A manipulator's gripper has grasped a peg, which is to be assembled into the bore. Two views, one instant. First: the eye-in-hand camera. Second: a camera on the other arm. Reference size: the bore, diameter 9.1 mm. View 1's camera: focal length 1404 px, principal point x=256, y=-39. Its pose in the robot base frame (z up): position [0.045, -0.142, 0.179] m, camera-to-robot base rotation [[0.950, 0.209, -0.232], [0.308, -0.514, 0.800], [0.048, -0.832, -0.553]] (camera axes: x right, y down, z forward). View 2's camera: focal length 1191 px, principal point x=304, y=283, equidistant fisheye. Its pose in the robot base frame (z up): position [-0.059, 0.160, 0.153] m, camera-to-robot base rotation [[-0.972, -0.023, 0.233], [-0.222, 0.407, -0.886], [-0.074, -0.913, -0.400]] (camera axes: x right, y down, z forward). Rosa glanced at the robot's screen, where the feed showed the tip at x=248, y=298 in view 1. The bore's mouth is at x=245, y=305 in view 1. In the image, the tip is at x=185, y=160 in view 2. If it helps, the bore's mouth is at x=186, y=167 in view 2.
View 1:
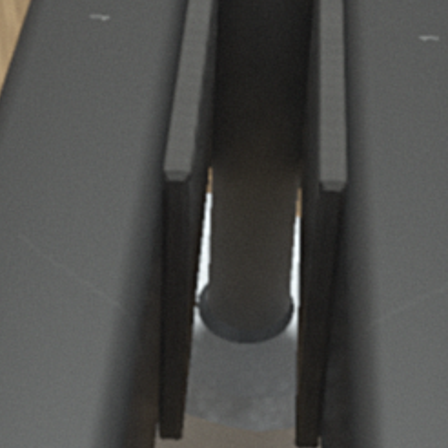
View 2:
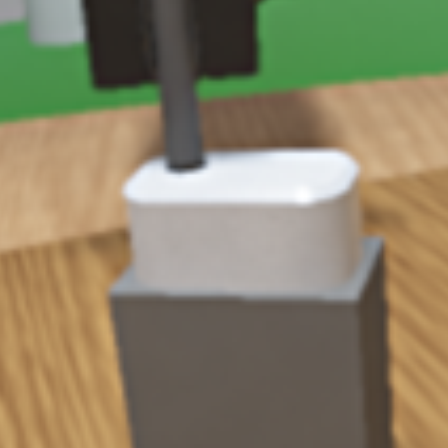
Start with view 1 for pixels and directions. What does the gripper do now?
It's lined up and straight, so push it straight in.
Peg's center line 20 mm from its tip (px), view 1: x=258, y=131
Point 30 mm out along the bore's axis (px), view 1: x=262, y=44
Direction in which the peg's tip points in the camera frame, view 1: [-0.04, 0.83, 0.56]
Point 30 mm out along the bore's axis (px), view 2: x=170, y=21
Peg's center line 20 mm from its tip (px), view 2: x=175, y=63
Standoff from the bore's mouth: 1 mm
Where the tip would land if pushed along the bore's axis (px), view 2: x=185, y=166
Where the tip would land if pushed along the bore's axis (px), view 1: x=247, y=308
